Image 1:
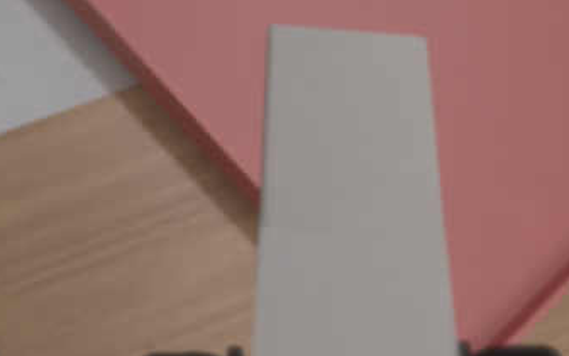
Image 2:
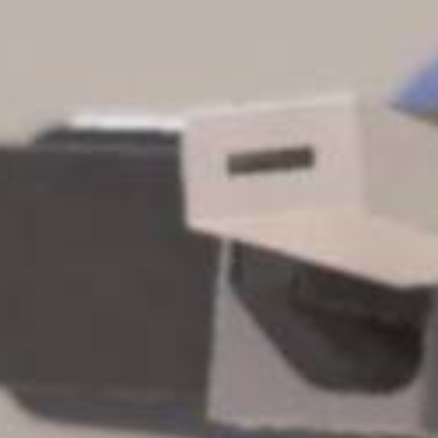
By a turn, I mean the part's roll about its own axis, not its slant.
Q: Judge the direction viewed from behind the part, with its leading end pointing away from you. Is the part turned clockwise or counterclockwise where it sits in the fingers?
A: Clockwise
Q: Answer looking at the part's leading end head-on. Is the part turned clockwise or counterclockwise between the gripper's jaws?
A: Counterclockwise
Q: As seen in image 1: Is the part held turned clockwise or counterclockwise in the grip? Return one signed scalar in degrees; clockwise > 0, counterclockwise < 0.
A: +6.8
